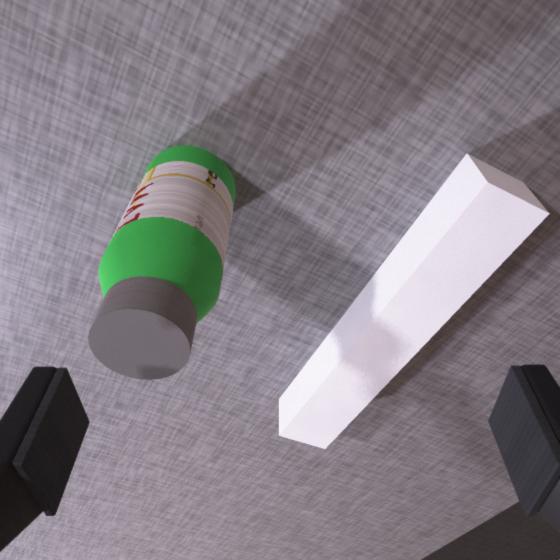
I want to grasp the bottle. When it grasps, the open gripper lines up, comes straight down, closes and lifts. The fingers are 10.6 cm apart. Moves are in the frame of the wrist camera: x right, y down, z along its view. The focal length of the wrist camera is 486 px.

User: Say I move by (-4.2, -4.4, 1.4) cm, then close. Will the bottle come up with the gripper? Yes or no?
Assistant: No

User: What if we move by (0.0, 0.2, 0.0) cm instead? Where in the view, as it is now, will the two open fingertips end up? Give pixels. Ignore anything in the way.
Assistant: (79, 402) and (497, 400)

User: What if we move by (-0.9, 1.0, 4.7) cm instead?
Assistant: (109, 392) and (411, 391)
